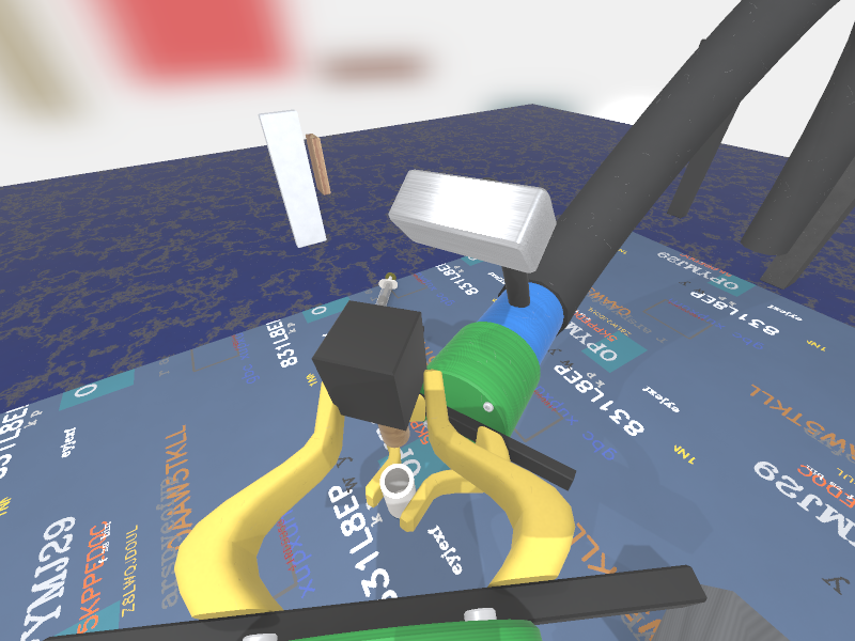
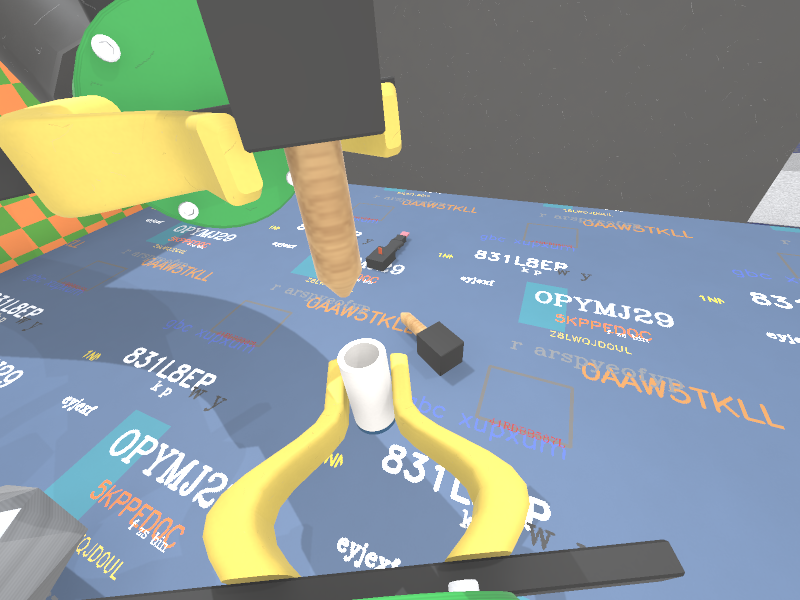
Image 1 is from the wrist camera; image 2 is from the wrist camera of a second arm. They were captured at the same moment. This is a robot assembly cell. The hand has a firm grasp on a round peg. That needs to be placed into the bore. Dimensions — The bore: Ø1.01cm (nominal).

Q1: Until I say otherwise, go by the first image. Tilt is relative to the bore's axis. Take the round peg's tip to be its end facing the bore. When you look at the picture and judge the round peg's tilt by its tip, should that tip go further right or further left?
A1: The tip should go further left.
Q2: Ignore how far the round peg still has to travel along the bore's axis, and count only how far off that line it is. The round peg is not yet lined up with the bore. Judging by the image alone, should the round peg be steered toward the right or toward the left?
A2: Toward the left
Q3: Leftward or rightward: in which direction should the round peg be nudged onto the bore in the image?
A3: Leftward
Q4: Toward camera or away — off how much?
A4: 4 mm away from the camera.
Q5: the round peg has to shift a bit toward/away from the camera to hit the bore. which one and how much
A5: toward, 4 mm
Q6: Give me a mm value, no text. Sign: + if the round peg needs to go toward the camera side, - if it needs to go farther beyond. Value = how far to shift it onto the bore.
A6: 4
